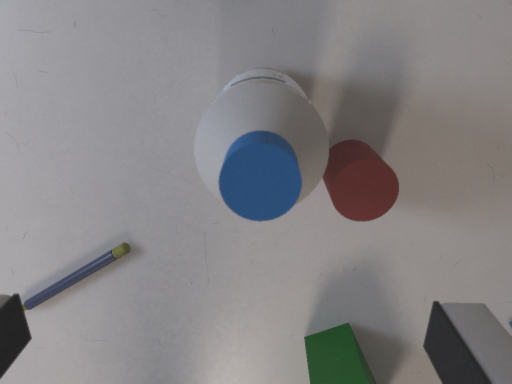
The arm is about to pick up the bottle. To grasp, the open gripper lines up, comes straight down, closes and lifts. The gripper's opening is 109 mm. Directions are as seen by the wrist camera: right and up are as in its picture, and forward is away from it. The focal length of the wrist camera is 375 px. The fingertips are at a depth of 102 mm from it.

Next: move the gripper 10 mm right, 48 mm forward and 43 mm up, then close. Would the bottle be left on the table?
No.

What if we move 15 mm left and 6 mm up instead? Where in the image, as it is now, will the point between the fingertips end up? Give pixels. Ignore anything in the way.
[170, 298]

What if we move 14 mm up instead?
[224, 266]

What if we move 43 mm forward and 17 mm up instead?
[234, 237]

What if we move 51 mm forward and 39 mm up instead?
[235, 182]

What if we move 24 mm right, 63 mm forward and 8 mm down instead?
[290, 288]

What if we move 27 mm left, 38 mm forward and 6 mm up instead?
[159, 270]
